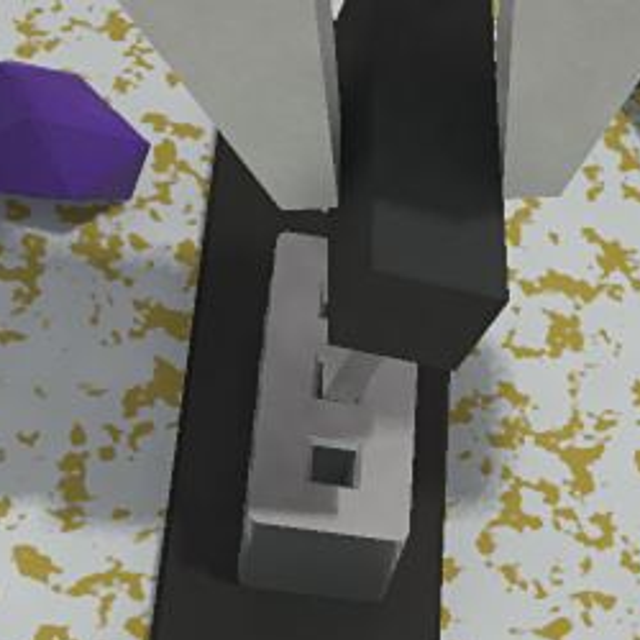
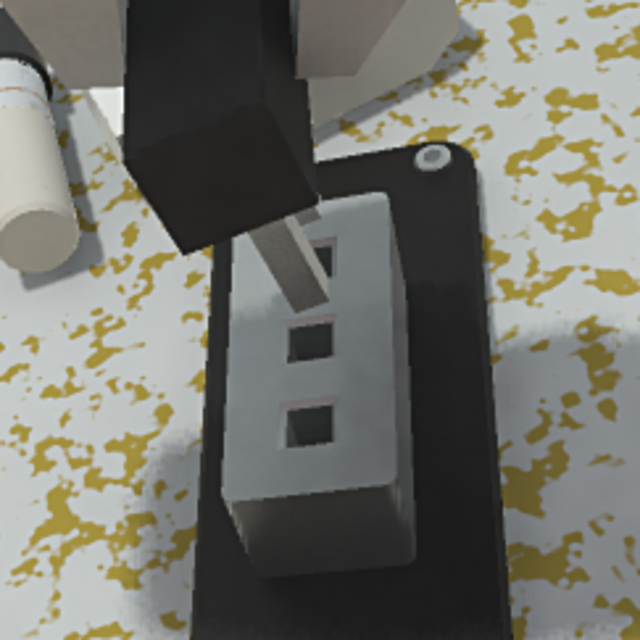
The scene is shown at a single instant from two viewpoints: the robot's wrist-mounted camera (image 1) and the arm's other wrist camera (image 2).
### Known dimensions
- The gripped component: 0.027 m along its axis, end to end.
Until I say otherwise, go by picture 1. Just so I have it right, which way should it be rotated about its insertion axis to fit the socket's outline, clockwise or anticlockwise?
Clockwise
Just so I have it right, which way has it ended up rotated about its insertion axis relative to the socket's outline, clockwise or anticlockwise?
Anticlockwise
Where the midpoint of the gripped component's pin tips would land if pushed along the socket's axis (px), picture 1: (316, 386)
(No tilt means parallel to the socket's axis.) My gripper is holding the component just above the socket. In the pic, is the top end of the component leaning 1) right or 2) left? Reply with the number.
1
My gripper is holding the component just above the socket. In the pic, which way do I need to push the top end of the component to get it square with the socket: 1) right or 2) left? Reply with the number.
2
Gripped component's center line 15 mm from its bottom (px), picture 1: (387, 202)
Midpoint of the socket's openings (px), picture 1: (340, 379)
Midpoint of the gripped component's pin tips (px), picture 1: (337, 291)
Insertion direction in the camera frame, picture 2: [0.28, 0.50, 0.82]
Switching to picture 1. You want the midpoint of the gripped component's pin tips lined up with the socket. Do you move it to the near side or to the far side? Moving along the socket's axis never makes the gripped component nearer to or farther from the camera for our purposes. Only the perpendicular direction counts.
Far side
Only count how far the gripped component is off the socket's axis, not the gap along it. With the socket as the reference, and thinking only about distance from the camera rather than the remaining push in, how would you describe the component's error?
Closer to the camera than the target
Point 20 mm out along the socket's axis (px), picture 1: (367, 270)
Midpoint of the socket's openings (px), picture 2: (308, 338)
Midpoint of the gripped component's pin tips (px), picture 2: (304, 212)
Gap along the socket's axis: 17.6 mm
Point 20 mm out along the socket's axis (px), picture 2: (272, 210)
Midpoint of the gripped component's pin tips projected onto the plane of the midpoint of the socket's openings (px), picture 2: (333, 324)
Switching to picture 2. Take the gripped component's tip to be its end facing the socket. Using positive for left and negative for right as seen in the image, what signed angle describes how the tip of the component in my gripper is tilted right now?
-10°
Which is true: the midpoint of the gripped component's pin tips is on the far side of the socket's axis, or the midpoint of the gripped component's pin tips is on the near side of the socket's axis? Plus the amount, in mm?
Far side, 0.9 mm
